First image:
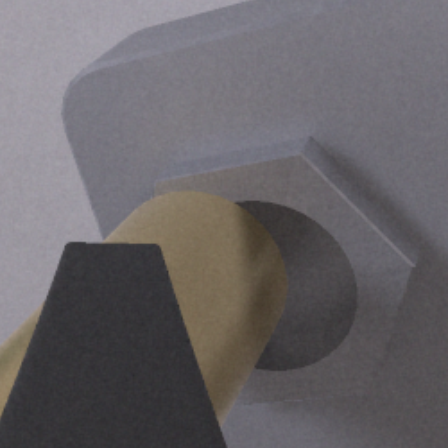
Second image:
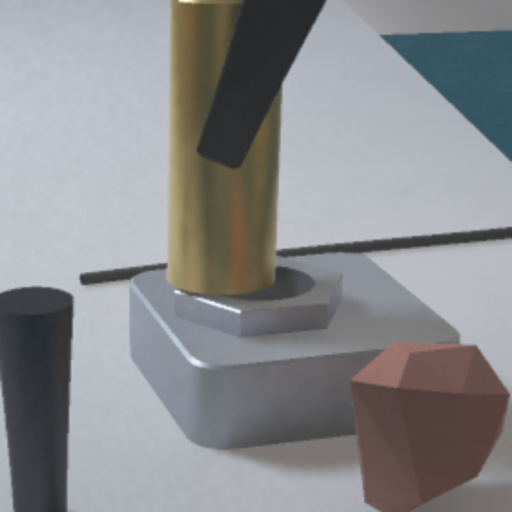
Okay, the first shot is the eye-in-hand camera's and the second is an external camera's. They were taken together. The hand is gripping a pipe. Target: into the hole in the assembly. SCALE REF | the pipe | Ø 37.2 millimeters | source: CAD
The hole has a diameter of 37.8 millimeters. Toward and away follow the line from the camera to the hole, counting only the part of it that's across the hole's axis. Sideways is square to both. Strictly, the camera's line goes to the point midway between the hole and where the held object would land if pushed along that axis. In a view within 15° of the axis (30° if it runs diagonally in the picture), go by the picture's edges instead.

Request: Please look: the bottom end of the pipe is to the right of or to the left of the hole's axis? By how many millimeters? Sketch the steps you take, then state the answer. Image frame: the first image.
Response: Leading end at (196, 277), hole at (262, 288)
Gap along the axis ≈ 1.0 mm
Pushed straight in, it lands at (198, 275)
Its miss has a component of 61.1 px left
Scale that way ≈ 5.0 px/mm
Offset = 61.1 / 5.0 = 12.2 mm
So: Left, 12.2 mm

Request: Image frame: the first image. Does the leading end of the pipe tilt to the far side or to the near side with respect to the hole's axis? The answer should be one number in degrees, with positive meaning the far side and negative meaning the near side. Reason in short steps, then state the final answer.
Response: If it were straight, the pipe would be seen about 32° from end-on
It's seen about 30° from end-on
Its tail end leans 32 - 30 = 2° to the near side, so its leading end points to the far side
So: 2
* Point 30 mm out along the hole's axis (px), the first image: (219, 363)
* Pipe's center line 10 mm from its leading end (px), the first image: (181, 297)
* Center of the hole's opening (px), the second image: (259, 282)
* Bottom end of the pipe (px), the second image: (220, 278)
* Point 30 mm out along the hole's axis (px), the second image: (262, 196)
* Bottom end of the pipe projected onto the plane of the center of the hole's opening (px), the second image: (220, 281)
